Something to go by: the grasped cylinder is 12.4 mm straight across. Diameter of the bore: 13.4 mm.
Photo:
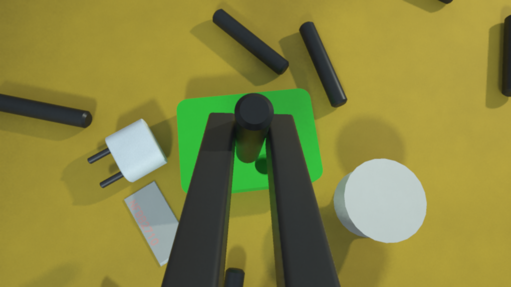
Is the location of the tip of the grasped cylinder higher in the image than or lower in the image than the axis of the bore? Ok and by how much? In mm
lower, 1.3 mm
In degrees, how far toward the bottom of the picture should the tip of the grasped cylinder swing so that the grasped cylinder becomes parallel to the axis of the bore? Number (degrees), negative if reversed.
2
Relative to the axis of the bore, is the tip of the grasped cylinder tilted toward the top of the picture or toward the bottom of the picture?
up
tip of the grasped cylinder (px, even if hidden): [247, 152]
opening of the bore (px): [264, 163]
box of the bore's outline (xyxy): [254, 153, 275, 174]
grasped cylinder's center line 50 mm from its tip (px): [251, 127]
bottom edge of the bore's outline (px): [265, 174]
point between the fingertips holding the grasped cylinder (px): [250, 130]
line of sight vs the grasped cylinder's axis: 11°
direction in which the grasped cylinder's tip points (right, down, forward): [-0.05, 0.21, 0.98]
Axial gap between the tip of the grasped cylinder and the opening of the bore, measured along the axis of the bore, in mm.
Unclear from nearly end-on: probably 24 to 46 mm. A look from the side would settle it.
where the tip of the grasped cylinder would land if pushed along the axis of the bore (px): [246, 165]
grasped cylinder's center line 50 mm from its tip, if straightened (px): [250, 121]
